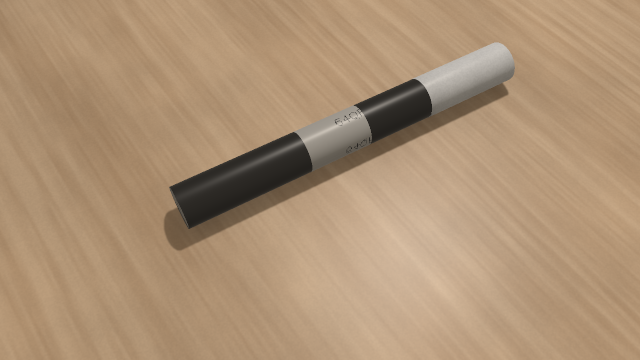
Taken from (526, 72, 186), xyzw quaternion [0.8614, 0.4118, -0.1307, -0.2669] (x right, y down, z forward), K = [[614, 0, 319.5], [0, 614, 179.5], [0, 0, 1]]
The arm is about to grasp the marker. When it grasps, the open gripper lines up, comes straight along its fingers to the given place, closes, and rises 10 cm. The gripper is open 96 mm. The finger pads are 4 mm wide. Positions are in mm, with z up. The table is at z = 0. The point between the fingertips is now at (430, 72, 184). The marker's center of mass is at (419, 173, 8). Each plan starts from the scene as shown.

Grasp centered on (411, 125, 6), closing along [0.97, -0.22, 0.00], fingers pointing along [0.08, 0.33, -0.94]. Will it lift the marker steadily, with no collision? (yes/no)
yes

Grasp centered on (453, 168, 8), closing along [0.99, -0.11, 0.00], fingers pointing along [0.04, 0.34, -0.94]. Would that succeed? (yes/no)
yes

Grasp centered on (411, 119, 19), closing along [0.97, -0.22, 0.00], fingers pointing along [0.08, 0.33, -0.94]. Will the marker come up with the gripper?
No.

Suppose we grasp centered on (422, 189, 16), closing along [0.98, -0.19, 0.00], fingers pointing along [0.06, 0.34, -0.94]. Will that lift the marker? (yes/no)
no

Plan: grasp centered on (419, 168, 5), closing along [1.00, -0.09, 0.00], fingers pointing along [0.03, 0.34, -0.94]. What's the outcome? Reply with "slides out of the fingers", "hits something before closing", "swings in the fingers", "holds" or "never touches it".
holds

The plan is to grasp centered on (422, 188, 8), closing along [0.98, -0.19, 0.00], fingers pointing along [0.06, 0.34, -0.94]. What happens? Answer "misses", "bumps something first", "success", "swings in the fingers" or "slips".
success

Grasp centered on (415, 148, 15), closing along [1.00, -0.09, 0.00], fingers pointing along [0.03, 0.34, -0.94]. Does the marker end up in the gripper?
No

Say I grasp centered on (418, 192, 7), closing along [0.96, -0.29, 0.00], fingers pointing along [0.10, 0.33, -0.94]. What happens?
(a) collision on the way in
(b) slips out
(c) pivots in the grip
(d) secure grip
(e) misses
d

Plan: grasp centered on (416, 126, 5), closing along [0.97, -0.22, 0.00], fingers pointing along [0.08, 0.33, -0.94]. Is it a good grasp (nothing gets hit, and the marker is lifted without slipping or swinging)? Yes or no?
Yes
